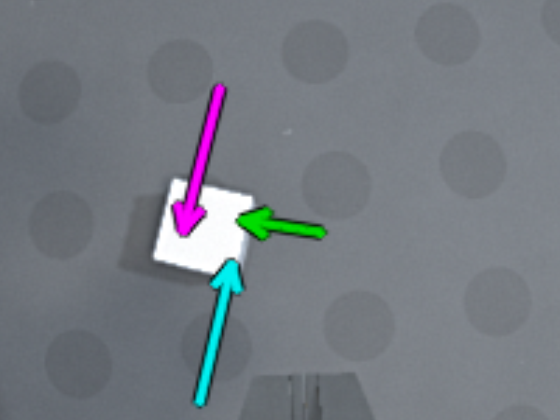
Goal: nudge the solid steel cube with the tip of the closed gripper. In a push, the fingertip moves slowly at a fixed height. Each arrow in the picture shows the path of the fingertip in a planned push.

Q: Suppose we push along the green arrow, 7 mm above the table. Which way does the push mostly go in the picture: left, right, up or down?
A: left

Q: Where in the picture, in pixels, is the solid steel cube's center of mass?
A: [207, 232]

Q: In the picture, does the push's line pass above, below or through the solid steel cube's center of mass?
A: Above it

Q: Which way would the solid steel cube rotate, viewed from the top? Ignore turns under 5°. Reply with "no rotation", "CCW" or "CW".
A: CCW
